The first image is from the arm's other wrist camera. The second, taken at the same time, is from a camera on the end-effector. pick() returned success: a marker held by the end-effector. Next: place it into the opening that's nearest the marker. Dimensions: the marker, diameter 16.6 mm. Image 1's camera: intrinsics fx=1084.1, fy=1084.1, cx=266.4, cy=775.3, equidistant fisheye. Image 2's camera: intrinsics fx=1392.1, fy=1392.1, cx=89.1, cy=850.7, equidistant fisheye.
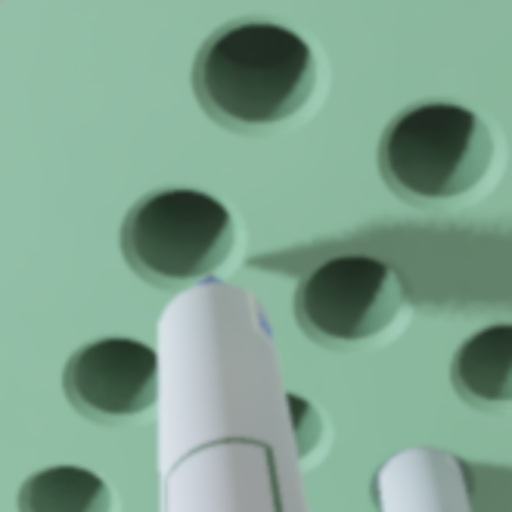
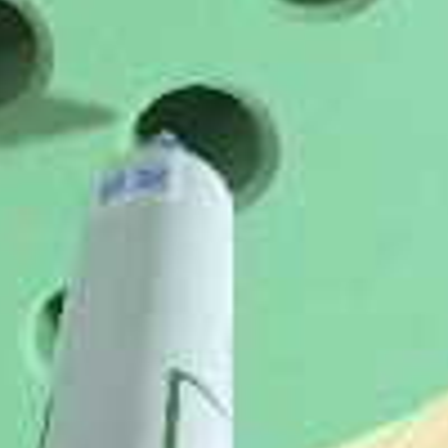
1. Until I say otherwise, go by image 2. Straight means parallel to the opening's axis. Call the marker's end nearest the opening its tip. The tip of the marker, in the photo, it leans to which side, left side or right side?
right
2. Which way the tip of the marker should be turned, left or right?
It should be turned to the left.
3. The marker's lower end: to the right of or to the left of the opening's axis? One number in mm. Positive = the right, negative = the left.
-3.8
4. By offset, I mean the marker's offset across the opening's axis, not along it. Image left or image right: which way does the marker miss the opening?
Image left
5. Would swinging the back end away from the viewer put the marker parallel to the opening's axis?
no
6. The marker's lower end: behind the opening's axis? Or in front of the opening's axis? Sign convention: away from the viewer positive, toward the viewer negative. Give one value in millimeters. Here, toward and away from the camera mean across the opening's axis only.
-4.7
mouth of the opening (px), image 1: (183, 239)
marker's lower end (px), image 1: (209, 277)
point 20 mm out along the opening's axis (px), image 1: (177, 295)
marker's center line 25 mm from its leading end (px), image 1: (216, 343)
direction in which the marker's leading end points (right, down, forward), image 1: [-0.08, -0.76, 0.65]
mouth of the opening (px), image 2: (197, 151)
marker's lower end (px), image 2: (165, 137)
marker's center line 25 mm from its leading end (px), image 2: (156, 226)
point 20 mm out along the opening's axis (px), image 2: (205, 207)
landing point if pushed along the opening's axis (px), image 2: (164, 121)
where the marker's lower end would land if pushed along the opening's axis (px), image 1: (210, 260)
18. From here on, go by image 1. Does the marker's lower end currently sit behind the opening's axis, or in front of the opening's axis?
behind
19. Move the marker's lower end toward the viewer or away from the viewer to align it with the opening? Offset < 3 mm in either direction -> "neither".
toward
